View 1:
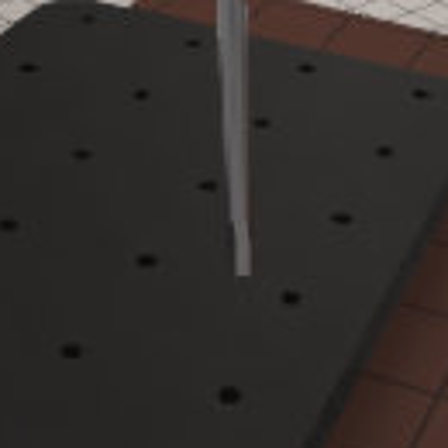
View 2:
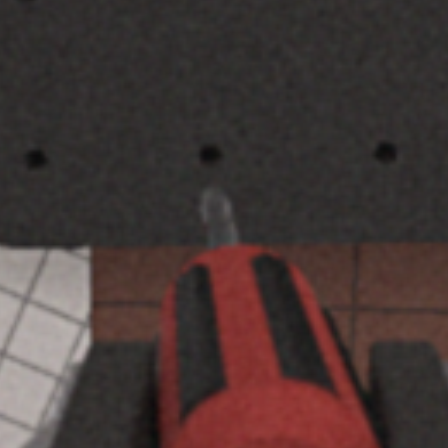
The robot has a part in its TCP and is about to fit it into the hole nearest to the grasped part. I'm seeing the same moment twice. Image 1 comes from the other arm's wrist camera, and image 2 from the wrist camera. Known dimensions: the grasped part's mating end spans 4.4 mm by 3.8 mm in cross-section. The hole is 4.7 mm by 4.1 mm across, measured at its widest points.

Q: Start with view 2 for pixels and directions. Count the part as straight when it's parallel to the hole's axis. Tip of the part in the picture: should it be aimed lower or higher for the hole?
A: higher

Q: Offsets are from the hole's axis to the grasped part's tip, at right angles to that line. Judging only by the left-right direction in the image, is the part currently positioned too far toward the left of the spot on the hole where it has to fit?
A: No

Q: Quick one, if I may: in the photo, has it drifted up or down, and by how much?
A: Down, 1 mm

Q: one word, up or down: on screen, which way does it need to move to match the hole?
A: up

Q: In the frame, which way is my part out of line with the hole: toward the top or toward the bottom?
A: bottom

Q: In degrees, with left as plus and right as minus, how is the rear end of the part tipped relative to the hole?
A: -3°

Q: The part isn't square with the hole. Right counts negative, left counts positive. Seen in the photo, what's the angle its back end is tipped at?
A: -3°
